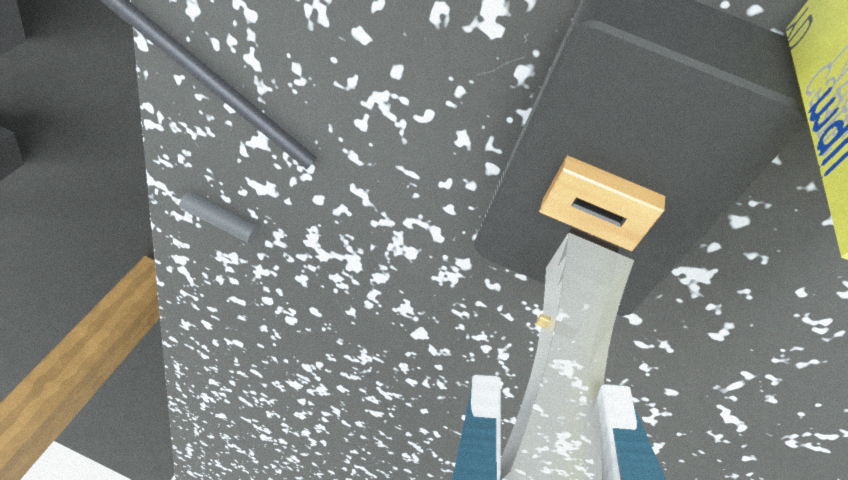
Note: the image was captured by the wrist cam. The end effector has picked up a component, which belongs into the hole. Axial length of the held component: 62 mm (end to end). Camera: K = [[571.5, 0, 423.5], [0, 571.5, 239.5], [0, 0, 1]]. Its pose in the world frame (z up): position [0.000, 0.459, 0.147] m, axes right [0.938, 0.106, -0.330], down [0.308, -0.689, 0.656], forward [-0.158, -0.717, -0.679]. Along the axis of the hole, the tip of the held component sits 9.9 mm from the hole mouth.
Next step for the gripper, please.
It's lined up and straight, so slide it straight in.

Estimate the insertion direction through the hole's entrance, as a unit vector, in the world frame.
[0.00, 0.00, -1.00]

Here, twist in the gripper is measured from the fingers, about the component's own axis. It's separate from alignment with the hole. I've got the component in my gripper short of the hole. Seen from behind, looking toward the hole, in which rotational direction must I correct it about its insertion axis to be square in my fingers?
Counter-clockwise

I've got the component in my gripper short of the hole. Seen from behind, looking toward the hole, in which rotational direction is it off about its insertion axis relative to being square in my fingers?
Clockwise

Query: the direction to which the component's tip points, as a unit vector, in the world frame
[0.00, 0.00, -1.00]

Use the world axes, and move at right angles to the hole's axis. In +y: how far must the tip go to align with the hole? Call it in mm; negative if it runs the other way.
0.1
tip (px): (593, 239)
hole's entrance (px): (598, 212)
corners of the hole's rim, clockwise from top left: (577, 199), (623, 219), (619, 224), (573, 205)
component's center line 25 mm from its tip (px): (576, 323)
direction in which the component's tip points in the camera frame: [0.33, -0.66, 0.68]
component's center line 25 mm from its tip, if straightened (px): (576, 323)
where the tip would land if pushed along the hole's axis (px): (598, 212)
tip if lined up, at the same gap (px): (593, 239)
